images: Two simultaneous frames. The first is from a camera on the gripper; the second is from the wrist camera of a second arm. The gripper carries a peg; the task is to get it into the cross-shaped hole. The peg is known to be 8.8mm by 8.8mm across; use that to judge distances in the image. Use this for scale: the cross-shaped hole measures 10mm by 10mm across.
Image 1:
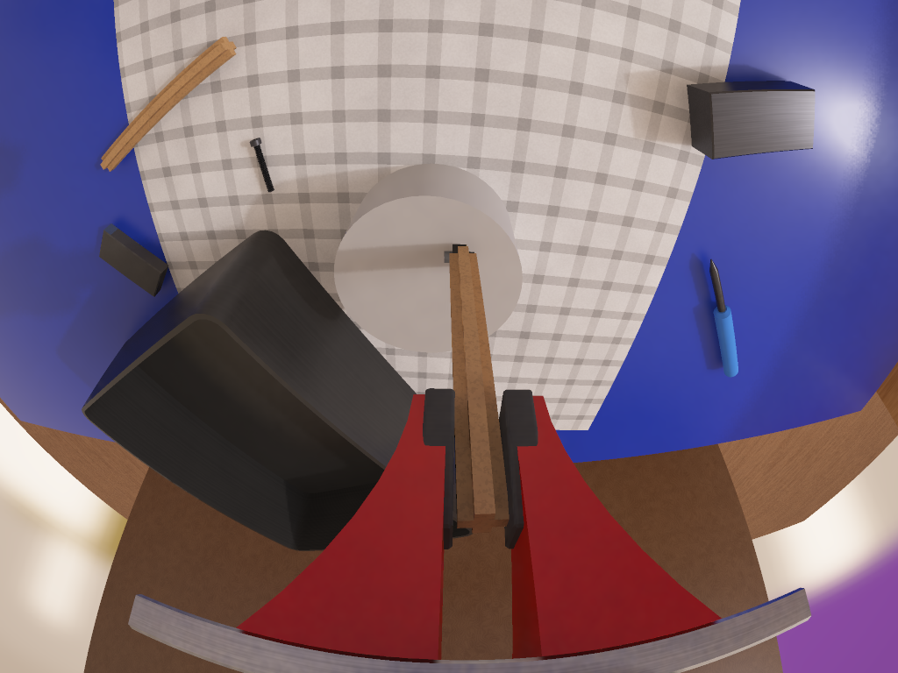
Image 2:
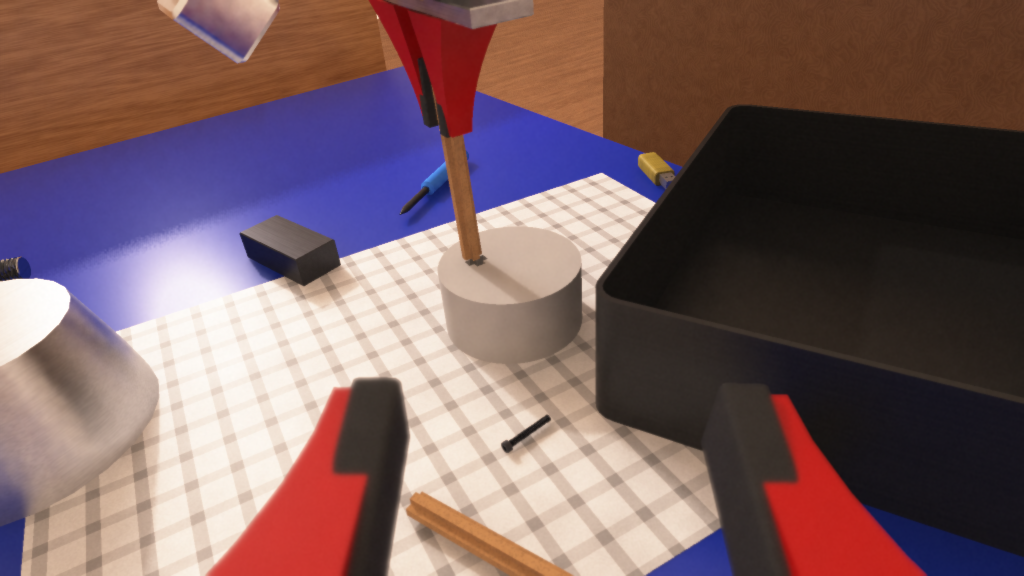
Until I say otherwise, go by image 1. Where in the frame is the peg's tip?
[462, 257]

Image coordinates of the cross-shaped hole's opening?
[459, 257]

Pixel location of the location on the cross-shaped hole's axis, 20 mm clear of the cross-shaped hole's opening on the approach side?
[459, 292]

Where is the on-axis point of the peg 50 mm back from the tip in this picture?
[471, 367]

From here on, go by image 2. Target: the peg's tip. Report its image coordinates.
[472, 256]

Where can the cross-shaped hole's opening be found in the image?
[476, 260]

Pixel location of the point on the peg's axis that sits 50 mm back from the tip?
[455, 155]

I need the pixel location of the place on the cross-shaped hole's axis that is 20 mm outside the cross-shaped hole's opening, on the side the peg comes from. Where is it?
[471, 222]

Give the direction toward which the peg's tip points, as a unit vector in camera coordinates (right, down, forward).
[0.11, 0.83, 0.55]

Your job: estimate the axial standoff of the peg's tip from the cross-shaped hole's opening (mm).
2.3 mm

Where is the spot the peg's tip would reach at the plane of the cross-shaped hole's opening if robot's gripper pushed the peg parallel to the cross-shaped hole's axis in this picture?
[472, 260]

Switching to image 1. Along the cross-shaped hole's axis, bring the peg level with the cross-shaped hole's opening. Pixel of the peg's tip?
[462, 254]

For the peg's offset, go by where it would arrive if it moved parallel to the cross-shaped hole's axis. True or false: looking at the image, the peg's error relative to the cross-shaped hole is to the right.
True

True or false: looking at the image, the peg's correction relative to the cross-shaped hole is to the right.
False

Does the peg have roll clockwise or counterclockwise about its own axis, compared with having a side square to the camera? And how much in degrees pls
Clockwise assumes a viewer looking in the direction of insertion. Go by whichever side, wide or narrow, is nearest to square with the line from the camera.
clockwise, 6 deg

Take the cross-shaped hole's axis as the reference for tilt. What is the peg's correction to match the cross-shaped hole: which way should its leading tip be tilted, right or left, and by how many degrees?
Right, 2 degrees

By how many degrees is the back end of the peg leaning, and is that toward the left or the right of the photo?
2°, toward the right.

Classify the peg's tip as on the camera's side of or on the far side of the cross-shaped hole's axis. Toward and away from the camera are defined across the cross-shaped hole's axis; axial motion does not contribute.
camera's side

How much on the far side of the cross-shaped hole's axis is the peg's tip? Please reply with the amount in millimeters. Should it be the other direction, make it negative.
-1.1

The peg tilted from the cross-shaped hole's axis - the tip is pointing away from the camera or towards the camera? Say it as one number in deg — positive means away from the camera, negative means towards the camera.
1

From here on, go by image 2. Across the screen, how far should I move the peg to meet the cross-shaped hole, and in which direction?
1.6 mm to the right

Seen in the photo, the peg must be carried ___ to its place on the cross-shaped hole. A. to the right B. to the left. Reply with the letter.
A
